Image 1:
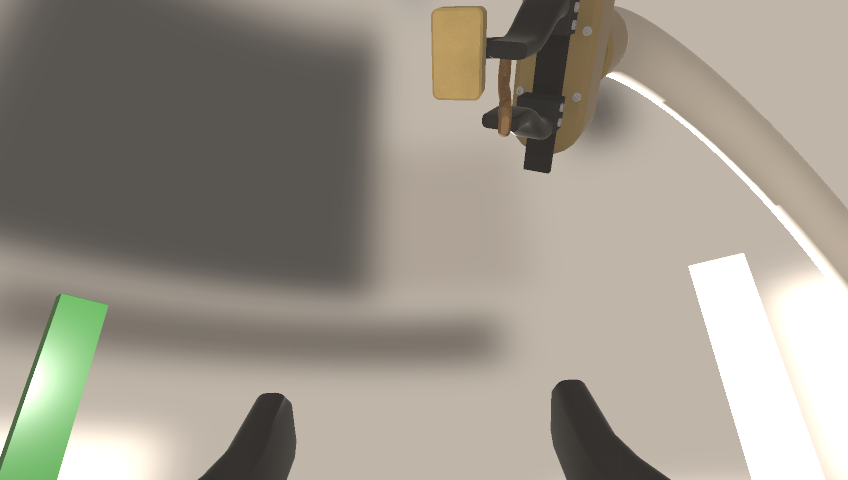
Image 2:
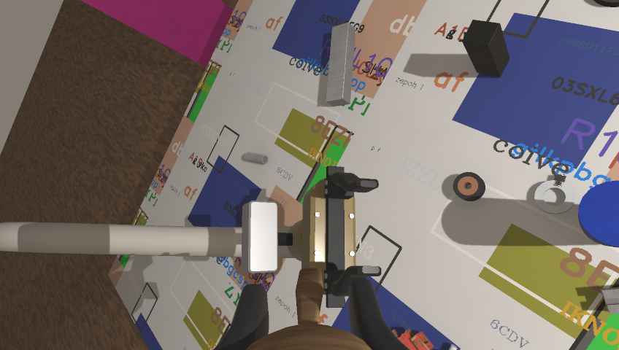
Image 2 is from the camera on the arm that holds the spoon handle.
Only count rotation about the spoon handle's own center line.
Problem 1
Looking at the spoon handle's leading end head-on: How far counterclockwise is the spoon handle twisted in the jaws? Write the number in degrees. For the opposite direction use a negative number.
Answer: 0
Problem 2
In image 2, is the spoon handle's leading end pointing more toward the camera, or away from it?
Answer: Away
